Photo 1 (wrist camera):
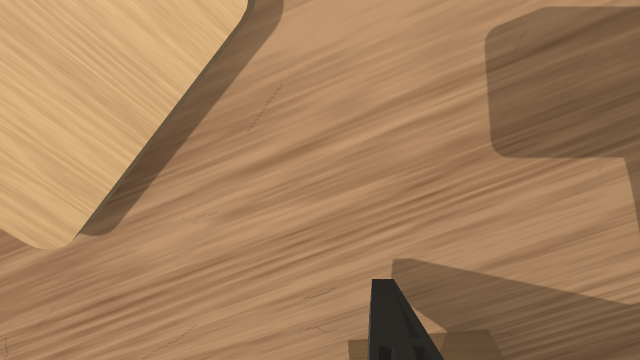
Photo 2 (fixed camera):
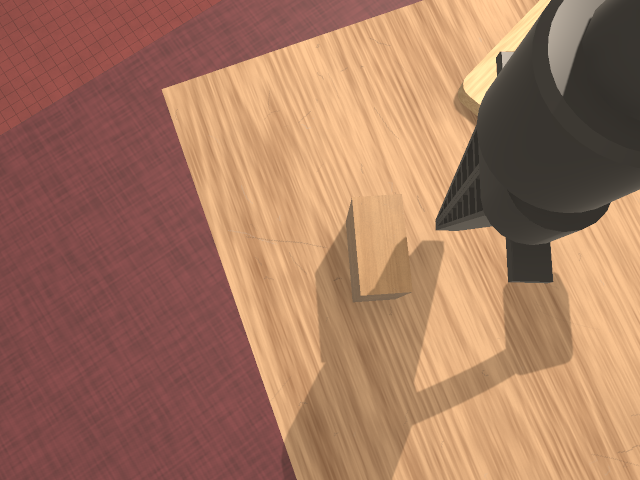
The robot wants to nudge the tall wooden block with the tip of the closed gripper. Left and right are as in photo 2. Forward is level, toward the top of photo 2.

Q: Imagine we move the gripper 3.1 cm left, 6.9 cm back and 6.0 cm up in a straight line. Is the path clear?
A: Yes
